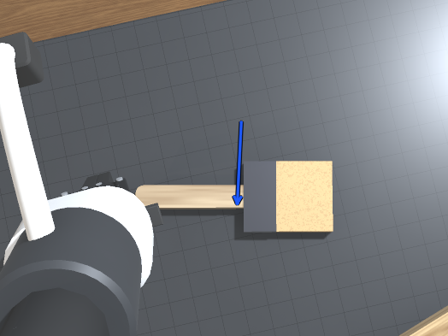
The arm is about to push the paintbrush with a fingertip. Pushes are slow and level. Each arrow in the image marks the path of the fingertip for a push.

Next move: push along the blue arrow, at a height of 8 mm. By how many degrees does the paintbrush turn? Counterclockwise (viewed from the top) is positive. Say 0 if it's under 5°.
25
